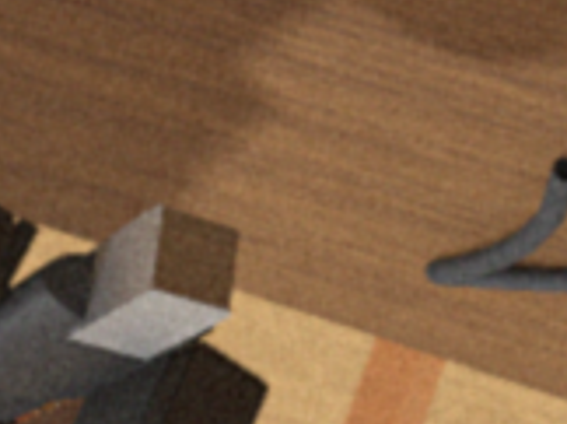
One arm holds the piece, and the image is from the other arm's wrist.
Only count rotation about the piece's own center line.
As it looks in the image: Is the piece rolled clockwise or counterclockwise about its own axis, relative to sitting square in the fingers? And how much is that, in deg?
counterclockwise, 17.9 degrees
